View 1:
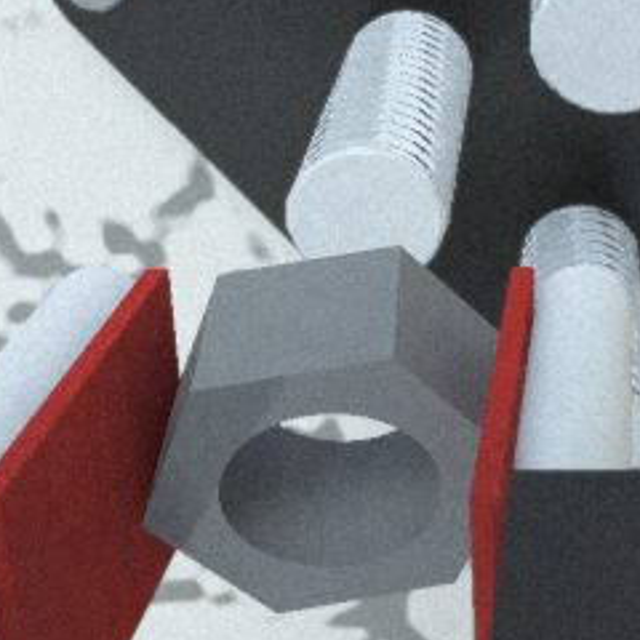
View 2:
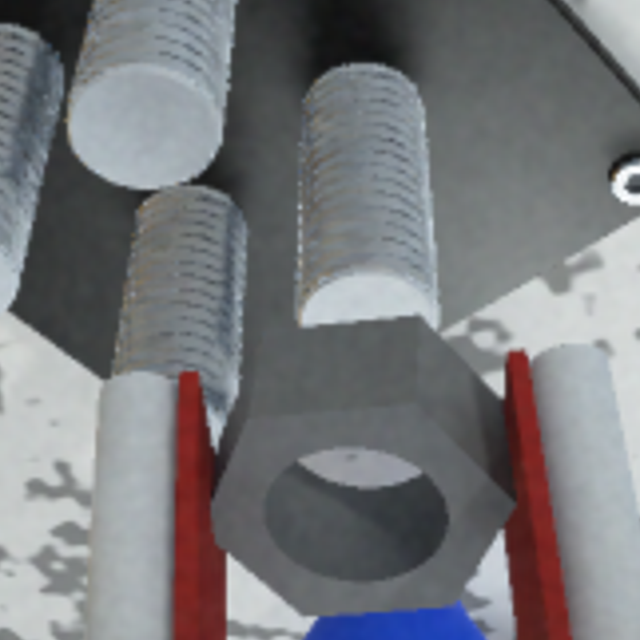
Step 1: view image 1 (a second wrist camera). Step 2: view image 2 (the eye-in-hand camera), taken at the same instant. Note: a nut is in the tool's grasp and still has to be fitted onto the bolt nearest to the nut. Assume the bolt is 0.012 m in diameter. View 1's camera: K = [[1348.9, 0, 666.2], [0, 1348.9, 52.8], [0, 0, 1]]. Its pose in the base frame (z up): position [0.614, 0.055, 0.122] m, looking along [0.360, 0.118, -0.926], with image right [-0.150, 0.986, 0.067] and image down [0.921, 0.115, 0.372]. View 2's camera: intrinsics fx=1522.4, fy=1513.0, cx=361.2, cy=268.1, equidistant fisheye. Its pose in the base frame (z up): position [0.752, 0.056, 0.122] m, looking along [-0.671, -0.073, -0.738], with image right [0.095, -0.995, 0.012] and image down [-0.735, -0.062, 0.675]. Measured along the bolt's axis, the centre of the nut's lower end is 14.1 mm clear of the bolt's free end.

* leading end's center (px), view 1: (344, 370)
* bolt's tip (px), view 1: (366, 220)
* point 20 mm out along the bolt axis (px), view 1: (320, 382)
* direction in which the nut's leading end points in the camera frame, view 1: [-0.13, -0.51, 0.85]
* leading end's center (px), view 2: (364, 423)
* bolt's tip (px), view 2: (367, 322)
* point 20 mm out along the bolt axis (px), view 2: (371, 513)
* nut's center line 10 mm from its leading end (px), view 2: (355, 515)
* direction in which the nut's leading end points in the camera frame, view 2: [0.06, -0.56, 0.83]
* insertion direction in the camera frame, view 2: [-0.01, -0.67, 0.74]
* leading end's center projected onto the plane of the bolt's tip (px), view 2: (362, 293)
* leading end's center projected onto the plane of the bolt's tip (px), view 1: (373, 259)
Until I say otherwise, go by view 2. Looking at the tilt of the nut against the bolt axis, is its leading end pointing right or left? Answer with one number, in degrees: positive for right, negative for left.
4
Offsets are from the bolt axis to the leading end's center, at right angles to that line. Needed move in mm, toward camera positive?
-3 mm
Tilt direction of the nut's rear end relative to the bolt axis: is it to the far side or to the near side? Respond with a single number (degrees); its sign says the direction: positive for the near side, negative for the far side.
9
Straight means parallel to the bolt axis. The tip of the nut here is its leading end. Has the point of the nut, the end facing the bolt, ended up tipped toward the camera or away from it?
Away from it
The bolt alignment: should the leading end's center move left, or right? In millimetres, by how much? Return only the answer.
0 mm
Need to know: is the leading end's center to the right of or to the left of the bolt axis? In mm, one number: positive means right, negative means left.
0
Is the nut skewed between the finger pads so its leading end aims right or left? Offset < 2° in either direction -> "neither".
right
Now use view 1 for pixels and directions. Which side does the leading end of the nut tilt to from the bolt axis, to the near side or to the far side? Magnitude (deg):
7° to the near side
